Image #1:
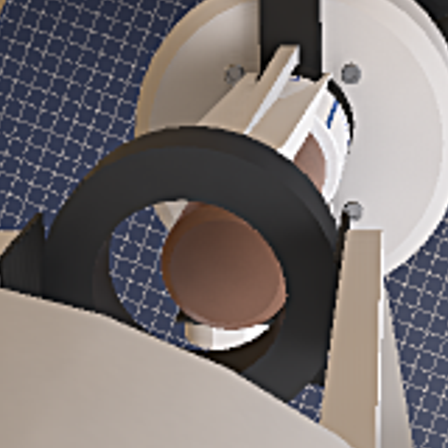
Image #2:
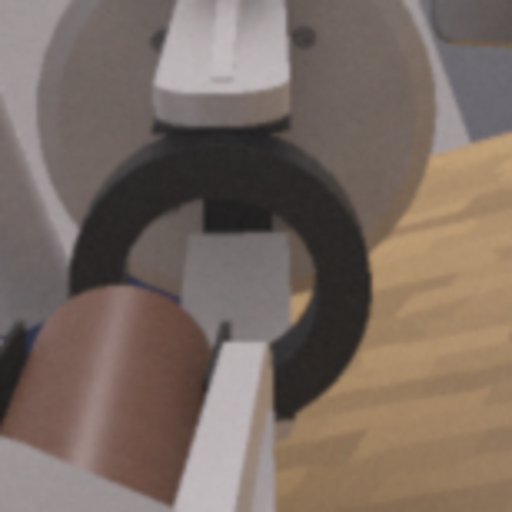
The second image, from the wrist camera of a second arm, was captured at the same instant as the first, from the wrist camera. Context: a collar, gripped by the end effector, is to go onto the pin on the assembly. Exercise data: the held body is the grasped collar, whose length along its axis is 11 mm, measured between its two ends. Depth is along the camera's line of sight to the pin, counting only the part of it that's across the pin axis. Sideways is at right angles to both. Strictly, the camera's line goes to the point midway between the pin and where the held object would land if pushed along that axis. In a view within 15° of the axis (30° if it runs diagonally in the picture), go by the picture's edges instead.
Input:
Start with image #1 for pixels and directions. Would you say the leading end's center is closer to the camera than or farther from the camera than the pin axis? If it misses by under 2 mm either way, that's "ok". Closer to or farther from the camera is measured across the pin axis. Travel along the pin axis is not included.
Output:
closer
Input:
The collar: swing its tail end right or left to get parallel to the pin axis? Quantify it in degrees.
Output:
left, 2°
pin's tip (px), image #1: (224, 272)
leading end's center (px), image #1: (200, 265)
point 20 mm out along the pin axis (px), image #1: (202, 321)
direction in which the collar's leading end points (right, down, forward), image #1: [0.01, -0.33, 0.94]
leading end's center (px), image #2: (219, 293)
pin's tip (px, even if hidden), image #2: (124, 369)
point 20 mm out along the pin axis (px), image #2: (136, 316)
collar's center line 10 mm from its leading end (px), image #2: (221, 269)
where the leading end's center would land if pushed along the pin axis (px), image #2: (214, 357)
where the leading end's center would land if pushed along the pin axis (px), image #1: (228, 209)
